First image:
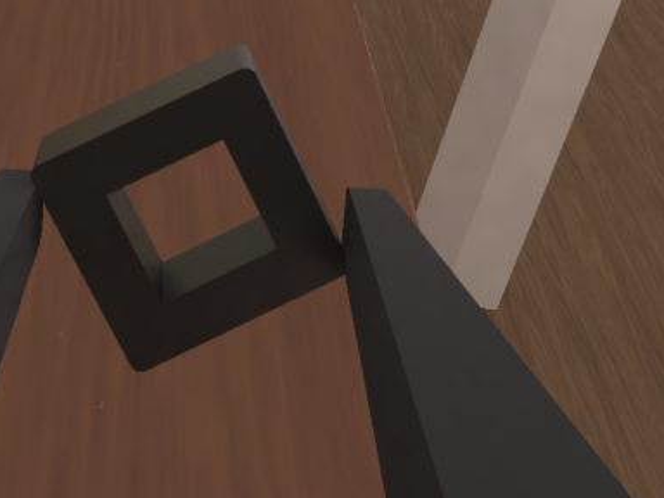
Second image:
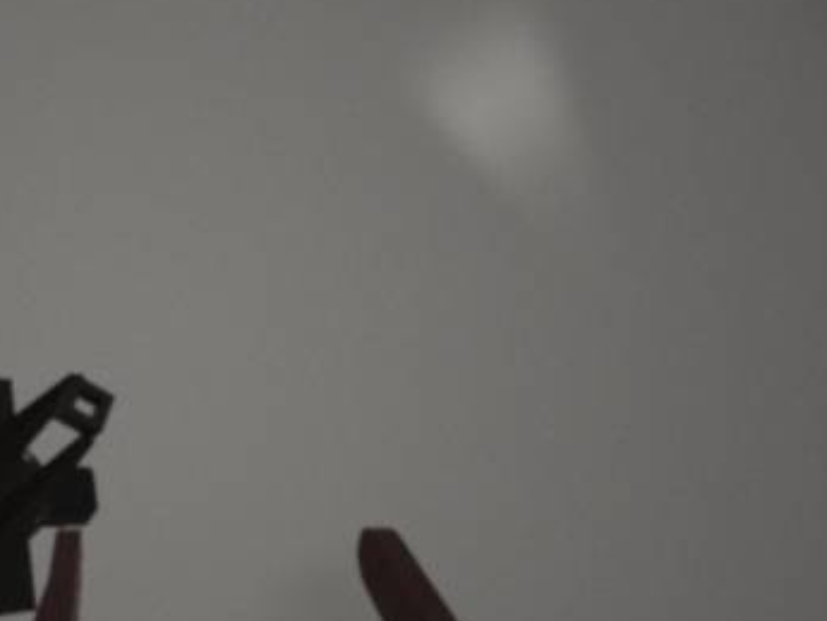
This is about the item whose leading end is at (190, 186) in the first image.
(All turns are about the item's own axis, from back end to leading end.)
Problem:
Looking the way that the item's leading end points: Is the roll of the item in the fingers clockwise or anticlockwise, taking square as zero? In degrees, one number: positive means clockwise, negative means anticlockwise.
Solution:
-29
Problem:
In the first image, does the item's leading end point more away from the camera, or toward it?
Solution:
away
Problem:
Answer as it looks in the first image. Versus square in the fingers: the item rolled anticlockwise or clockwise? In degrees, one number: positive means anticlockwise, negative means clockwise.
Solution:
29
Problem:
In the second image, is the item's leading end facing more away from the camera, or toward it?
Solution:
toward
